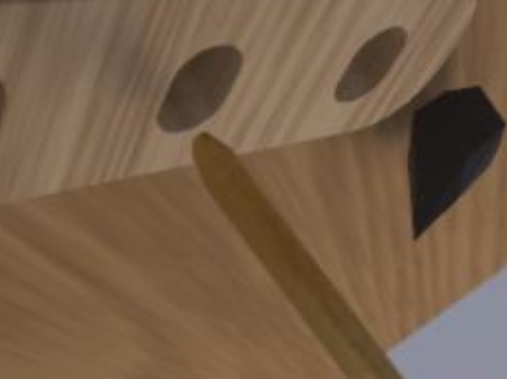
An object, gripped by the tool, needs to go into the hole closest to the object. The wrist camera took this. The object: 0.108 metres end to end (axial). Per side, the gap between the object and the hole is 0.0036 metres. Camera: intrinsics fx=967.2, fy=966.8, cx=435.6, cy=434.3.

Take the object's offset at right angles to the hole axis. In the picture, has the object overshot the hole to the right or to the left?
It has overshot to the left.
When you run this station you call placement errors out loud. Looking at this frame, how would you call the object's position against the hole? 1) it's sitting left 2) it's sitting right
1
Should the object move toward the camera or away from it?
away
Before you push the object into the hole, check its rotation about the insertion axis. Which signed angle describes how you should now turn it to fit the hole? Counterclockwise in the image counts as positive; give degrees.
-20.9°
